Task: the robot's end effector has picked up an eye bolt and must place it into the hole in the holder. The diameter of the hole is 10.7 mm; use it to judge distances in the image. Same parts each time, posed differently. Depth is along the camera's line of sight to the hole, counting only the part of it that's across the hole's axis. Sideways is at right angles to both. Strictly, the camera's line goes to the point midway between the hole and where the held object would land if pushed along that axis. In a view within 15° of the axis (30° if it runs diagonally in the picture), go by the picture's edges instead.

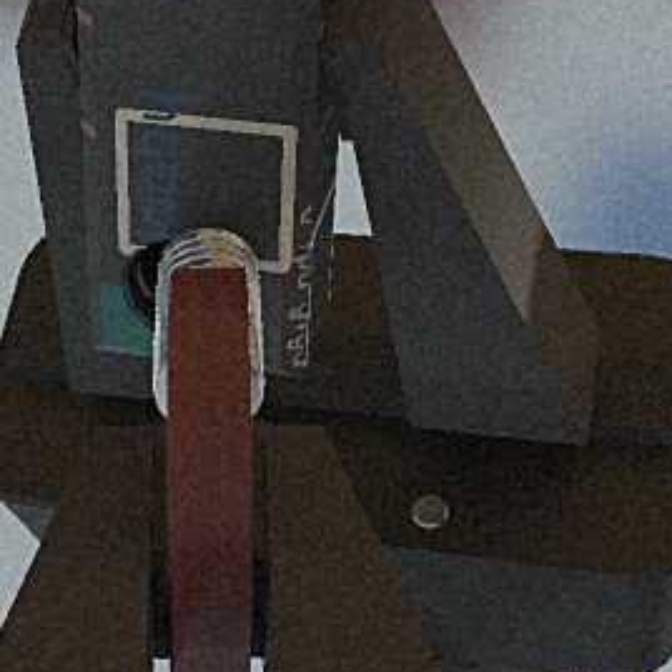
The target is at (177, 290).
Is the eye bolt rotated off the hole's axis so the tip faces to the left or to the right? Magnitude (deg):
left, 15 degrees
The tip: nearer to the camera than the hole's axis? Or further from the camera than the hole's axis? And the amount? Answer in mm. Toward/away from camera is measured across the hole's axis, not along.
nearer, 4.9 mm

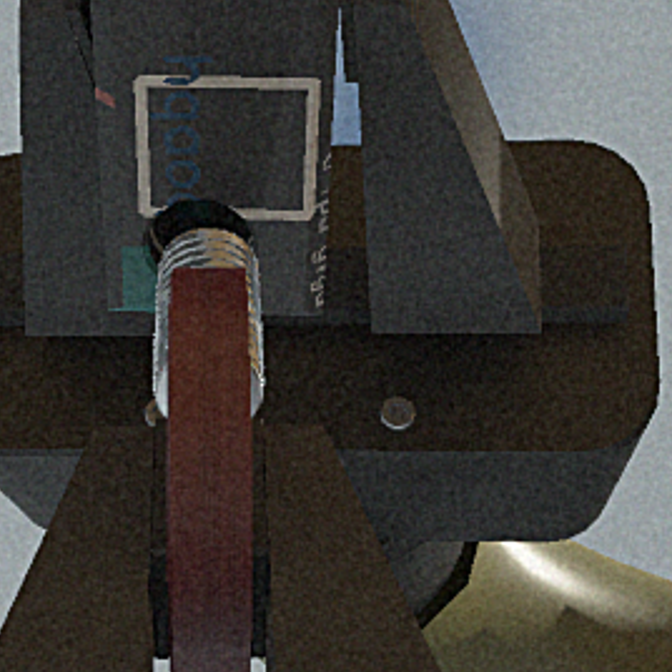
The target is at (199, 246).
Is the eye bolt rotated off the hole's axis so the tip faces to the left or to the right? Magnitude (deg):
left, 3 degrees
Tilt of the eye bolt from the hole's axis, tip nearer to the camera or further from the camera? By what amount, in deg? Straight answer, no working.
0 degrees
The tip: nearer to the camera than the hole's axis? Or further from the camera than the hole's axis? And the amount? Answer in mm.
nearer, 1.2 mm

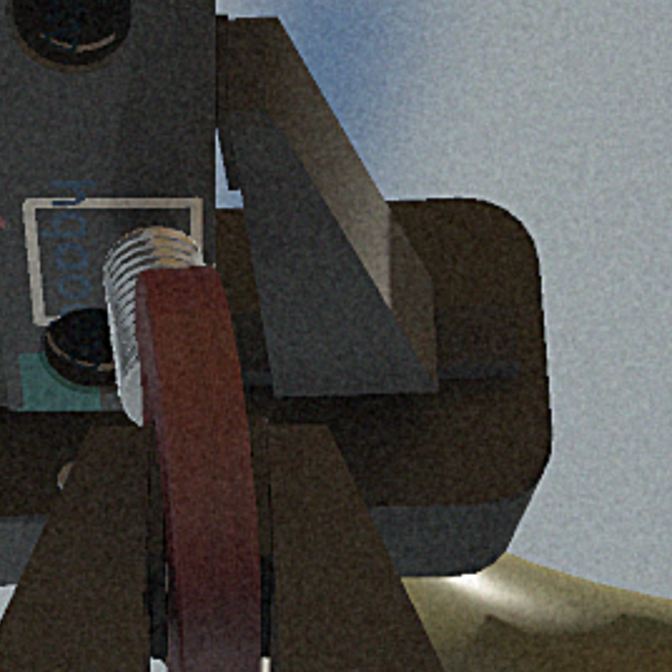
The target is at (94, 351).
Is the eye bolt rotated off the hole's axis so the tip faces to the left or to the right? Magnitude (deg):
left, 7 degrees
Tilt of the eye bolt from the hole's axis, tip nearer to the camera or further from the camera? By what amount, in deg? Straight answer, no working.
further, 1 degree
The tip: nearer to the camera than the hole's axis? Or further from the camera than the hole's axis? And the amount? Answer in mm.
nearer, 13.7 mm

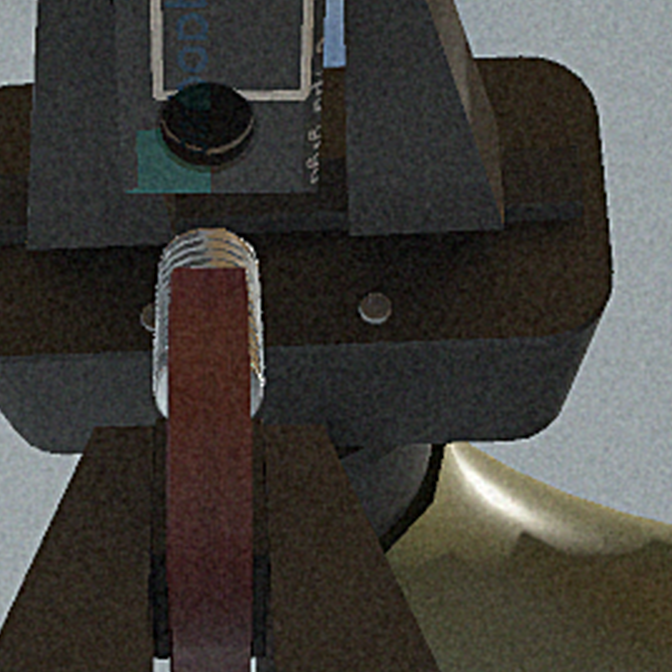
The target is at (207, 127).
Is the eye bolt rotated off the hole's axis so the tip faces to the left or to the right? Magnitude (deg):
0 degrees
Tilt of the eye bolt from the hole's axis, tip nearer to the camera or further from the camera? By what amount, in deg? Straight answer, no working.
0 degrees
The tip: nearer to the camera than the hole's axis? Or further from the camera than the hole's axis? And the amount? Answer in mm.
0.0 mm

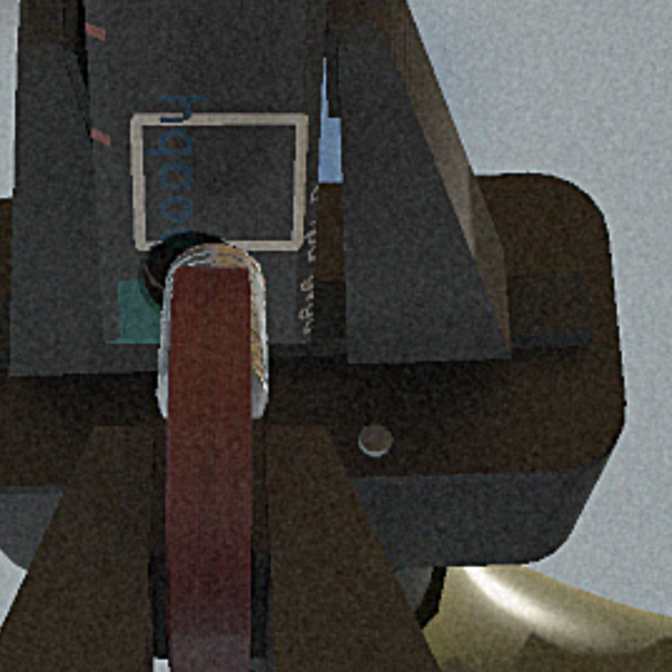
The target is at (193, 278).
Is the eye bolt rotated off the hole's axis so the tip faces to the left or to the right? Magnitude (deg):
right, 1 degree
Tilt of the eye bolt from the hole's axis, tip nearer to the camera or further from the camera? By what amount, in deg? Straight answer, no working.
further, 2 degrees
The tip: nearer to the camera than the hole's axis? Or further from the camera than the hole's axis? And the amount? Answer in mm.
nearer, 4.7 mm

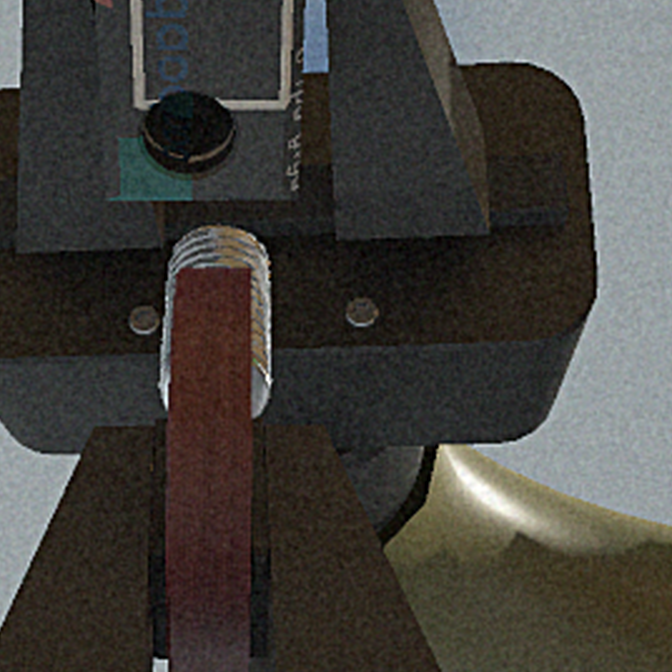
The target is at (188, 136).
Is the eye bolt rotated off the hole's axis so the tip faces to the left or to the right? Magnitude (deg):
right, 1 degree
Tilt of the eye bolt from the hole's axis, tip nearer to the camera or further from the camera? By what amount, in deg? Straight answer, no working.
nearer, 1 degree
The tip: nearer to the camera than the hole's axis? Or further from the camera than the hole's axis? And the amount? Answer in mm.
nearer, 2.2 mm

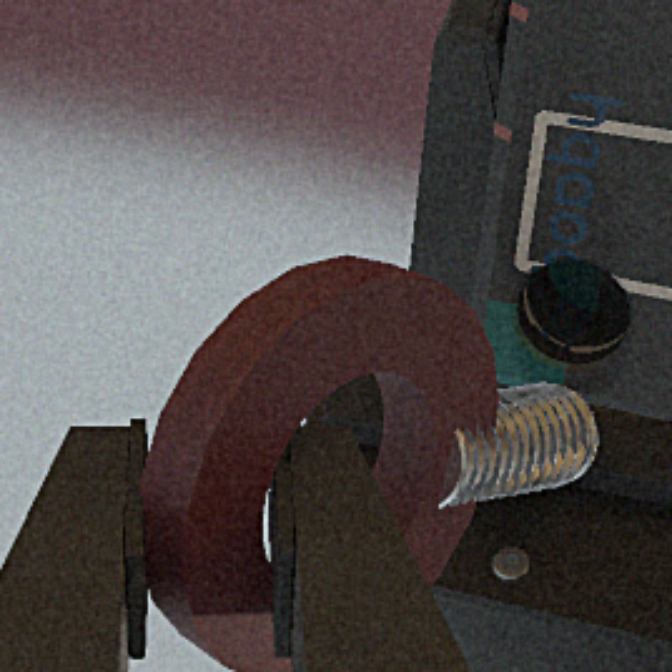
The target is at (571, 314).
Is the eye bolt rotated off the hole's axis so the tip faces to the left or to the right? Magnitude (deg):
right, 29 degrees
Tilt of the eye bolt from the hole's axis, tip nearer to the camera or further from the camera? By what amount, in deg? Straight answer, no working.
further, 5 degrees
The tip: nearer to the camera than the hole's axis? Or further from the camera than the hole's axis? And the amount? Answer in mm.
further, 10.0 mm

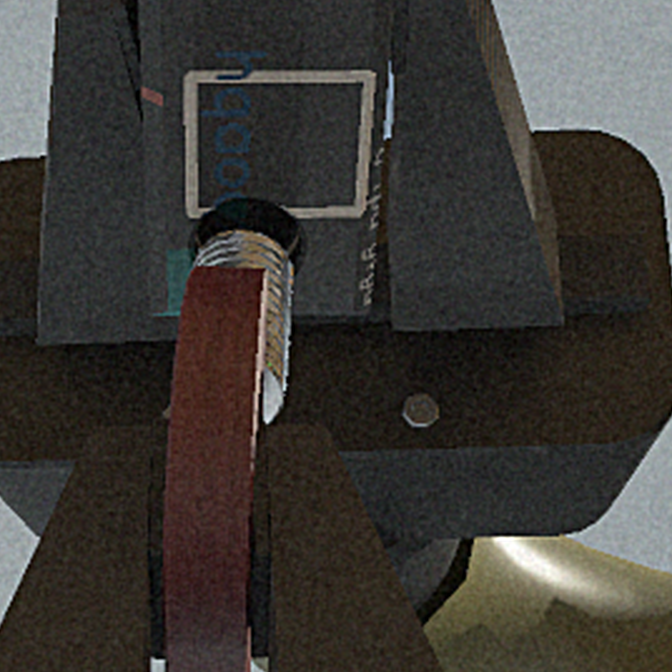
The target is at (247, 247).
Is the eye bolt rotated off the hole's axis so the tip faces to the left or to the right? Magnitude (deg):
right, 4 degrees
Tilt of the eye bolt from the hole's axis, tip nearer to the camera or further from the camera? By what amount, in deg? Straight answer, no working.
further, 1 degree
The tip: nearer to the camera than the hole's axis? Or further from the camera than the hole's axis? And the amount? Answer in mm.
further, 1.4 mm
